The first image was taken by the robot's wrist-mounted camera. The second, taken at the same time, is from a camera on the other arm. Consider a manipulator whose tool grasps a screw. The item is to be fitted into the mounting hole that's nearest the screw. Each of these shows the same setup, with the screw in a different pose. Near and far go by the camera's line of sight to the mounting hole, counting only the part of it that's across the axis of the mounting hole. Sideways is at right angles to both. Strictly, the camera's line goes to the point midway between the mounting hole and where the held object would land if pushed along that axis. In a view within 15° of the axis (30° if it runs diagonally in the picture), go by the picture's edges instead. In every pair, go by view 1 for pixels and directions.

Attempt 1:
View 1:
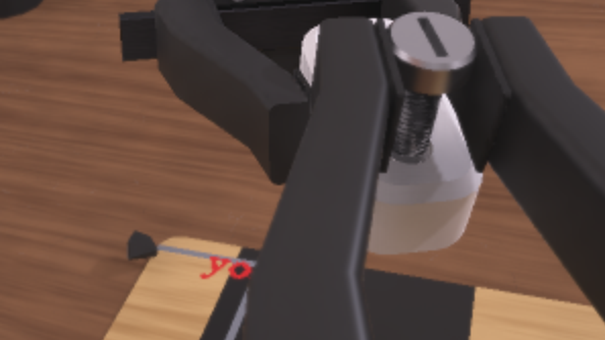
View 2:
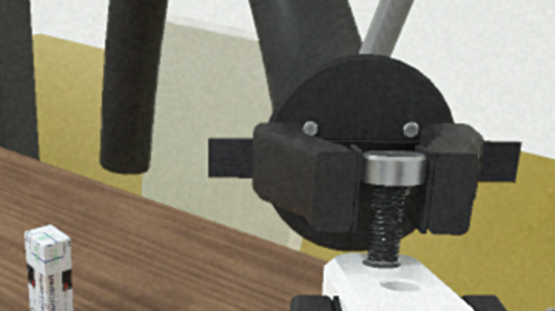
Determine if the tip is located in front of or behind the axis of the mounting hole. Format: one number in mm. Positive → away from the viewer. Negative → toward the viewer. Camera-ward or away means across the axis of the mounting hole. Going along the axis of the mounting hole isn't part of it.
0
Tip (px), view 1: [406, 142]
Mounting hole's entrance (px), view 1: [407, 144]

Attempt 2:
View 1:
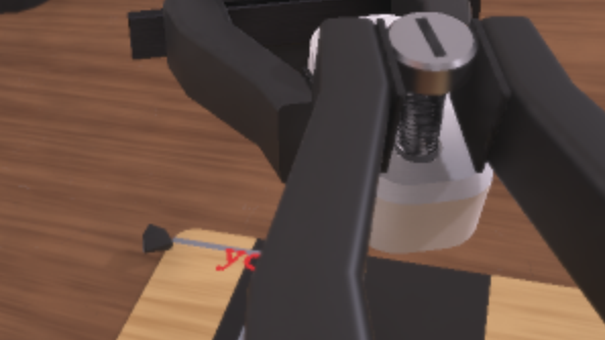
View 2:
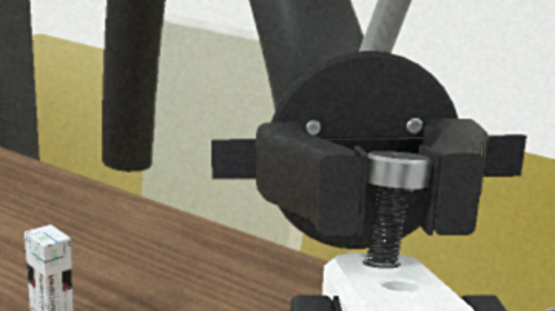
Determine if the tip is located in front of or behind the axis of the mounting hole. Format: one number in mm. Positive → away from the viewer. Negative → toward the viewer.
0
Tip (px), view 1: [416, 142]
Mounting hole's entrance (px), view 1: [416, 143]
